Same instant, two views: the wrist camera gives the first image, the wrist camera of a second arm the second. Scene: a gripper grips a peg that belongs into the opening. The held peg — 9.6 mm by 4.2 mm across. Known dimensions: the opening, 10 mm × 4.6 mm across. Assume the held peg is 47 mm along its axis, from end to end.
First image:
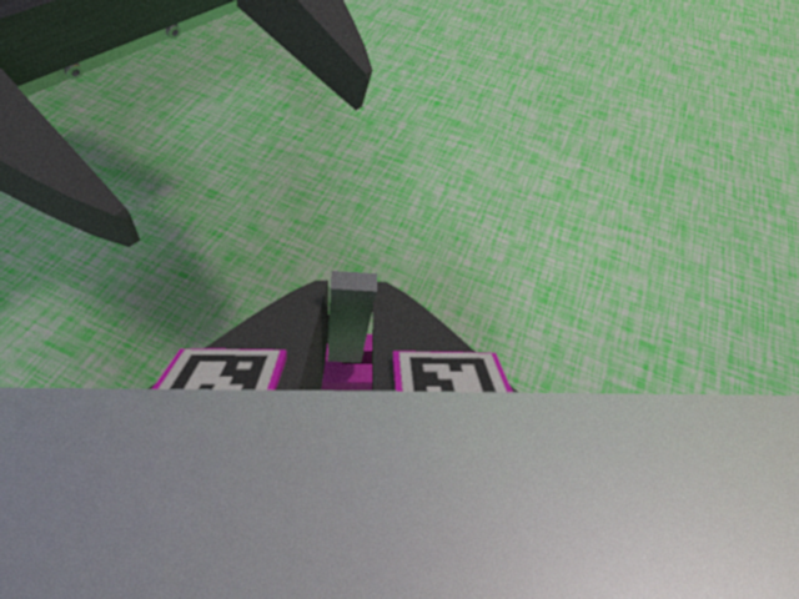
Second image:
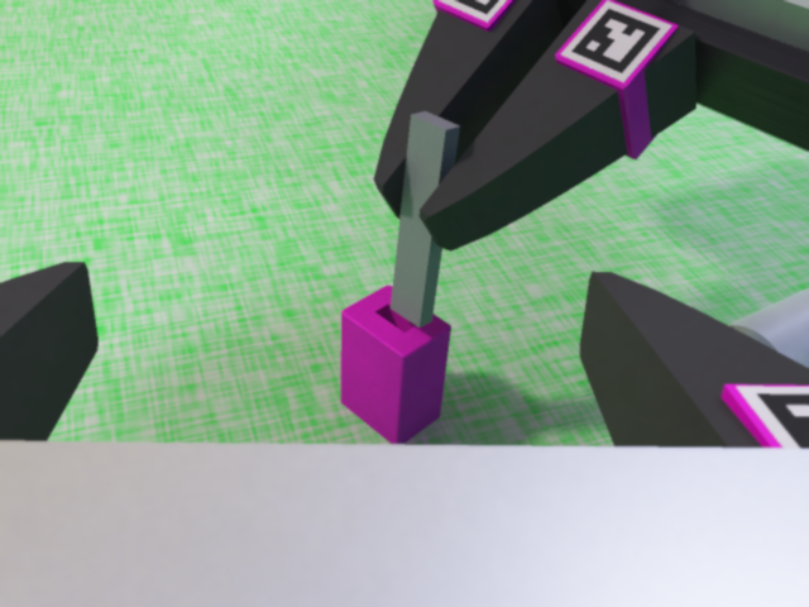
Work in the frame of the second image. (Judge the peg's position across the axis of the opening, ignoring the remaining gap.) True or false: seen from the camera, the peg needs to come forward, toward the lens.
False

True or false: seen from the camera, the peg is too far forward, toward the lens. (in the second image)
True

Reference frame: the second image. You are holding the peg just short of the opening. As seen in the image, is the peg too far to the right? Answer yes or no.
Yes

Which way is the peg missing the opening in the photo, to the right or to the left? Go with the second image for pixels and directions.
It's missing it to the right.

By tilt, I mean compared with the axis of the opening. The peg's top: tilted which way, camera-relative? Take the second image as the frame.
Away from the camera.

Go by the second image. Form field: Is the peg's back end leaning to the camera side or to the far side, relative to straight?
The back end leans 6° to the far side.

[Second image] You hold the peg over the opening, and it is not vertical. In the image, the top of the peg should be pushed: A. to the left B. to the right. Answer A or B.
A
